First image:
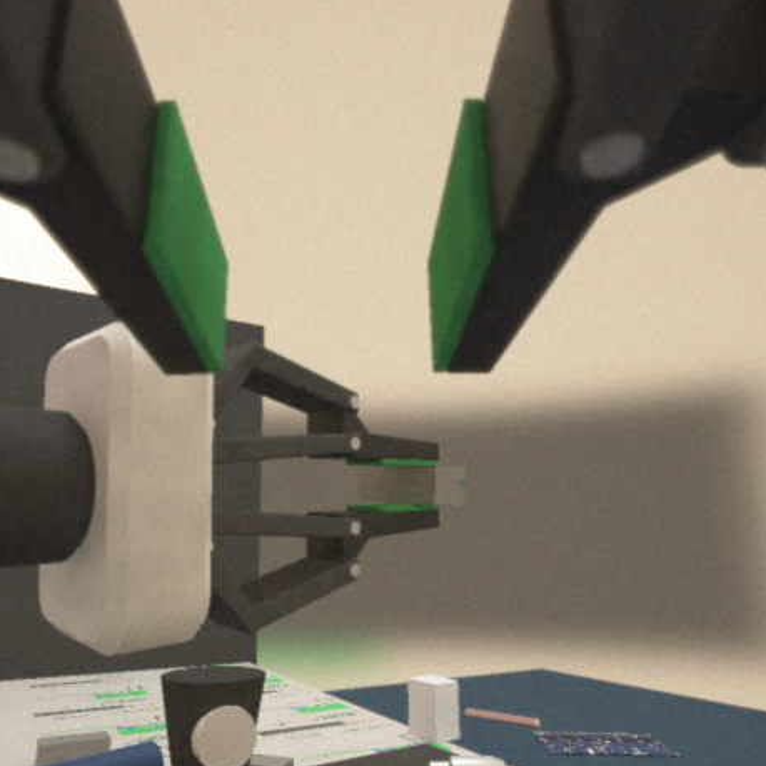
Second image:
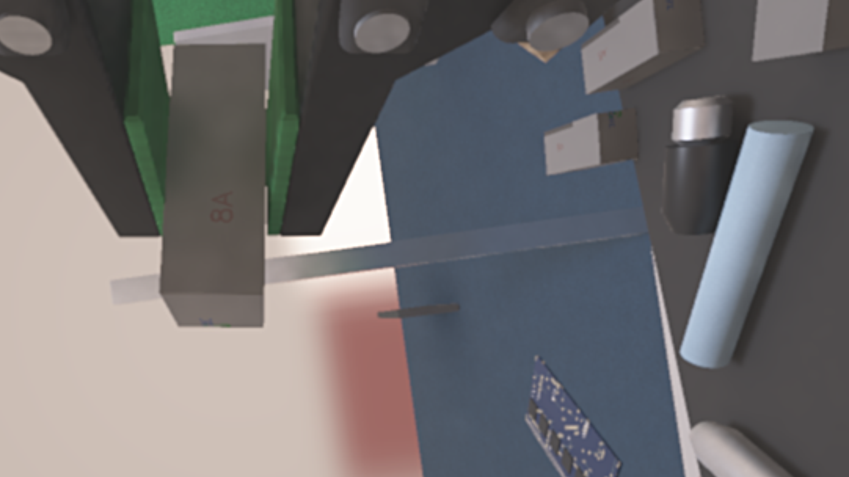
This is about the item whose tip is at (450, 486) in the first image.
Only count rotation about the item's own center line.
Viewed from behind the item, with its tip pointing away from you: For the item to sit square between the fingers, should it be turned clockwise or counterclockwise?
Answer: clockwise
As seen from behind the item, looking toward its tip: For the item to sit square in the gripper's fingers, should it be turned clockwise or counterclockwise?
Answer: clockwise
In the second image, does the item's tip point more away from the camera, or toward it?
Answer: away
